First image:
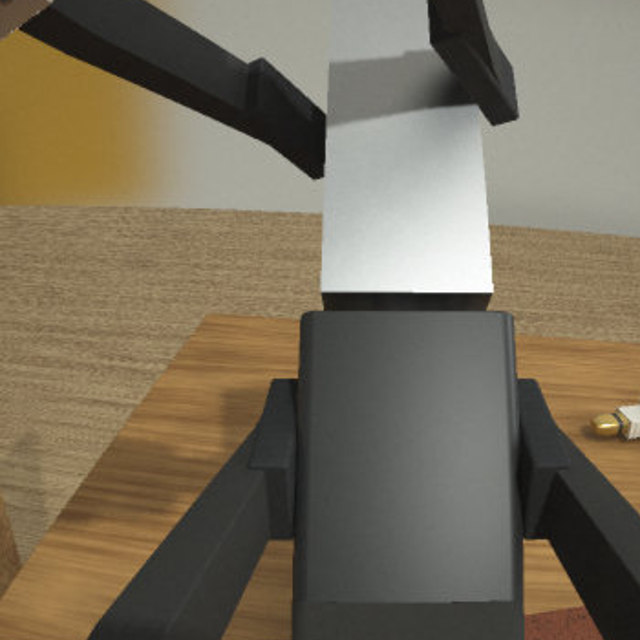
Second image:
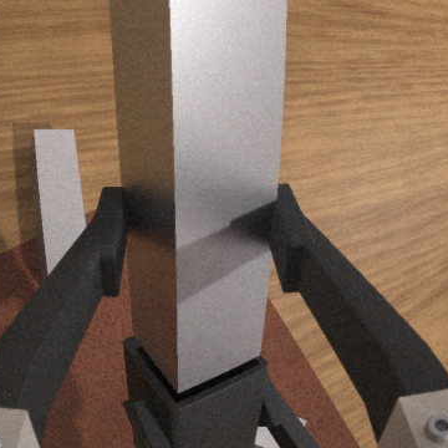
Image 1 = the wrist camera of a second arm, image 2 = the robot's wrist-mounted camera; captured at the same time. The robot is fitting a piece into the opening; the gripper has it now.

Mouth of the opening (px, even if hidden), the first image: (404, 344)
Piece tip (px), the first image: (404, 322)
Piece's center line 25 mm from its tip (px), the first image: (402, 216)
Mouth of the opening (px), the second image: (194, 353)
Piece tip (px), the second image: (195, 345)
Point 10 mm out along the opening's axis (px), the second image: (194, 333)
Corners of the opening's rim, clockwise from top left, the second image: (130, 341), (208, 311), (260, 363), (176, 403)
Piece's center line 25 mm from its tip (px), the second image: (195, 290)
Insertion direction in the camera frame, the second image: [0.03, 0.91, 0.42]
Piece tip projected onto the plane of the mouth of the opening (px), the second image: (194, 354)
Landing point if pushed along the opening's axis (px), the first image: (404, 343)
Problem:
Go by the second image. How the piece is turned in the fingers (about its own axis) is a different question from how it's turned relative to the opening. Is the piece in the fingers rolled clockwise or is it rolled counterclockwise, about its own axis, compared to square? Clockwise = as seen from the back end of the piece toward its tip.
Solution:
Counterclockwise
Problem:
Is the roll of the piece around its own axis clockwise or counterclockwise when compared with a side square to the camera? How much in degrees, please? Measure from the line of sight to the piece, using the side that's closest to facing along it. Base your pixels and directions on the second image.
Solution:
32° counterclockwise
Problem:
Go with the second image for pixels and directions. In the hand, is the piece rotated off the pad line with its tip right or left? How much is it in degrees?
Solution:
0°
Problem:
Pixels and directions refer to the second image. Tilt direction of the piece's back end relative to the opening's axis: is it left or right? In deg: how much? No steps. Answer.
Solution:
0°
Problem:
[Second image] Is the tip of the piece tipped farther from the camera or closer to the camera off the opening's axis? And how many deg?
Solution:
0°
